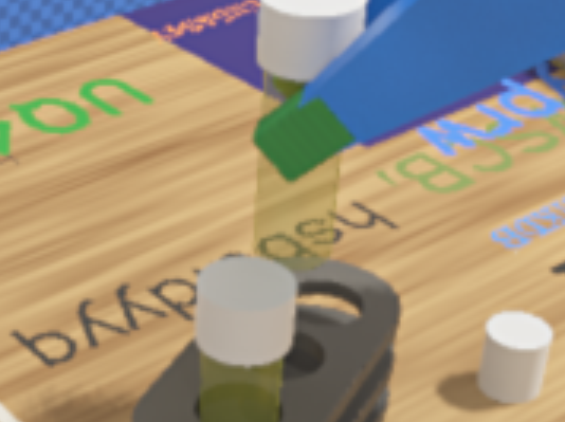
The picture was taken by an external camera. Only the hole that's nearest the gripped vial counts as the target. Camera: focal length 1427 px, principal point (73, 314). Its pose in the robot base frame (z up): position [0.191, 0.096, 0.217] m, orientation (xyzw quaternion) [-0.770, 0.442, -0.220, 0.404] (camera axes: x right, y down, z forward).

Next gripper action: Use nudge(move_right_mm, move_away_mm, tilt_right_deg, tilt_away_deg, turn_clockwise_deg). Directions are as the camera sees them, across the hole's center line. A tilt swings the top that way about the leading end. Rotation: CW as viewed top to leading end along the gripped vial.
nudge(0.0, -0.3, 0, 0, 0)
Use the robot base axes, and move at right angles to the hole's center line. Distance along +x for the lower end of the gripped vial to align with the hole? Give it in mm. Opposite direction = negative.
0
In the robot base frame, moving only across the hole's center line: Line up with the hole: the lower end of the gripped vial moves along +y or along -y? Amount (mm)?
0 mm
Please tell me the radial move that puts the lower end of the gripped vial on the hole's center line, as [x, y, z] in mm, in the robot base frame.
[-0.3, -0.1, 0.0]
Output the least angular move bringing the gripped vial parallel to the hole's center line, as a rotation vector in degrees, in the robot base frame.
[0, 0, 0]
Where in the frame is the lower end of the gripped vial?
(291, 252)
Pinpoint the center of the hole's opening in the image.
(283, 353)
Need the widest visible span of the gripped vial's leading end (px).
70 px
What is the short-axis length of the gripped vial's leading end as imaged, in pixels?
37 px
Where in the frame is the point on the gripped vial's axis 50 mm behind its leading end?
(310, 28)
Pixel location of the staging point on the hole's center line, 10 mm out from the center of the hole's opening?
(286, 315)
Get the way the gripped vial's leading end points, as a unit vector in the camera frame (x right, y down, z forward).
[0.02, 0.82, 0.58]
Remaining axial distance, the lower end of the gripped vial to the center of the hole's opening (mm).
26 mm
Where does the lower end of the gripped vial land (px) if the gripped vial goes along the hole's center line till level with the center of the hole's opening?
(283, 352)
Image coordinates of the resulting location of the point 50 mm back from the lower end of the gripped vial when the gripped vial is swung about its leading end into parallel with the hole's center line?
(310, 28)
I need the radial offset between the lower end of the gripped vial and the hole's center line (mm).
0 mm
